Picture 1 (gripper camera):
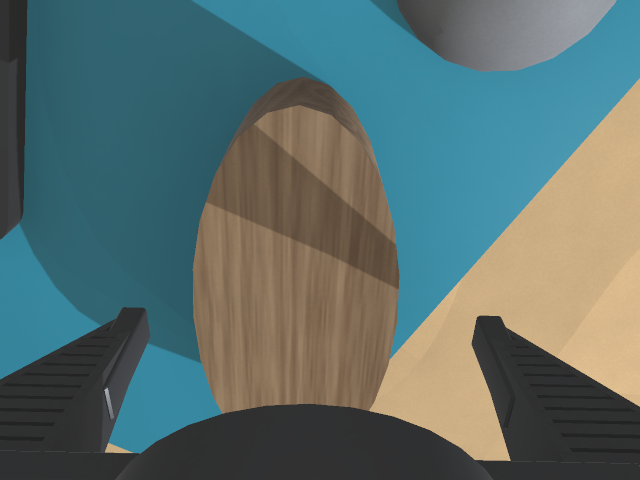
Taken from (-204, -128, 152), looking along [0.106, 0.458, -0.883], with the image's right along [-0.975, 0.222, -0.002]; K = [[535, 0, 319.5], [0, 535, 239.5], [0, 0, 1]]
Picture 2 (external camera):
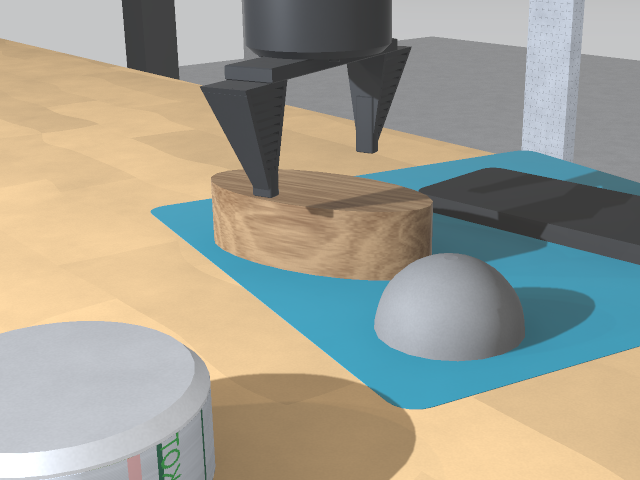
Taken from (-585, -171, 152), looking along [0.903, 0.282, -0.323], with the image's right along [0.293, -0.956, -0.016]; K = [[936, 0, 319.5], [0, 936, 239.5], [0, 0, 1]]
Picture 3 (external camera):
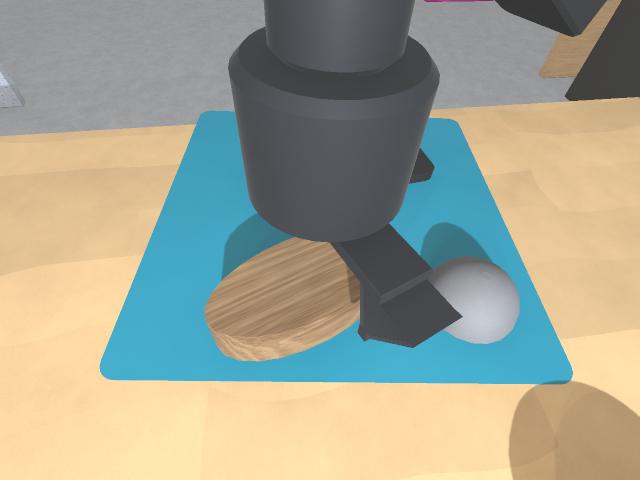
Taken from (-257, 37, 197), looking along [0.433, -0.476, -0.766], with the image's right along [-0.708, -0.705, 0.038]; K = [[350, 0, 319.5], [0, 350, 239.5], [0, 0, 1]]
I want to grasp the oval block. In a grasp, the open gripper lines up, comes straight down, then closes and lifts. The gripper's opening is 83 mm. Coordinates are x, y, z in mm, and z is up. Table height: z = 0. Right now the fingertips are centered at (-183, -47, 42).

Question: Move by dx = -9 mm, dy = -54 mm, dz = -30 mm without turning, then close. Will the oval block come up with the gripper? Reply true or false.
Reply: false
